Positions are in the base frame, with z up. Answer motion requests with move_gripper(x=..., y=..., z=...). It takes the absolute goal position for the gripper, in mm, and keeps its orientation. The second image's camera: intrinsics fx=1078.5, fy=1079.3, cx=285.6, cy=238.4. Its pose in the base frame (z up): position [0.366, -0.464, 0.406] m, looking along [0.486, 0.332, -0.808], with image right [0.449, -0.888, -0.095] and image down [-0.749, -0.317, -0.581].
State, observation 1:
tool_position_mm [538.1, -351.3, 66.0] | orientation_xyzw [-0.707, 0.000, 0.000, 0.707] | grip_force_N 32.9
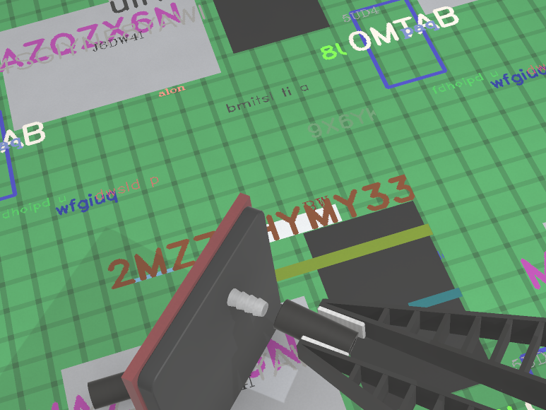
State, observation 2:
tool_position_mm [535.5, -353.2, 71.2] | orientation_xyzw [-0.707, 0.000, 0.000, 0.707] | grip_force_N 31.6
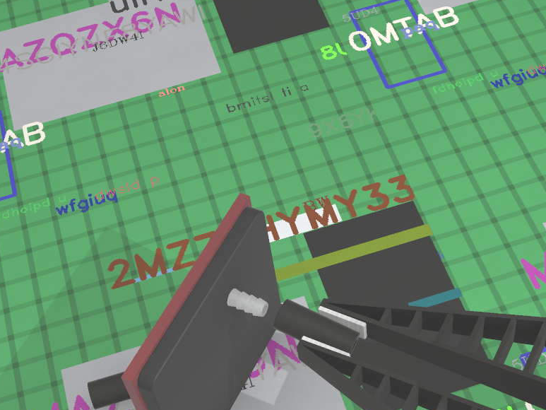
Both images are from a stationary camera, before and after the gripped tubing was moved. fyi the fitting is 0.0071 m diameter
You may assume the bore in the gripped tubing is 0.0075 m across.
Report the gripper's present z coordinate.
71.2

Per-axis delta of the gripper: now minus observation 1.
[-2.6, -1.9, 5.2]
